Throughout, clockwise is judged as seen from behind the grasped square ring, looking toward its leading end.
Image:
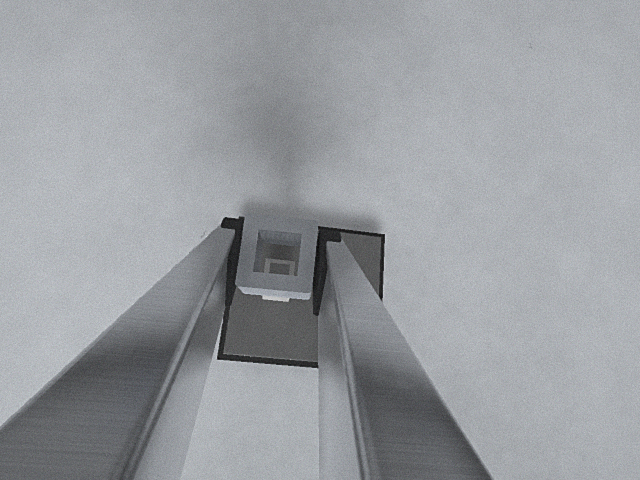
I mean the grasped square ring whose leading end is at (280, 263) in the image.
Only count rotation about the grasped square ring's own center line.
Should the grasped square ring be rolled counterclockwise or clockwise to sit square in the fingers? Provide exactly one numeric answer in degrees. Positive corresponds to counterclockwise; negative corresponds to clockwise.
0
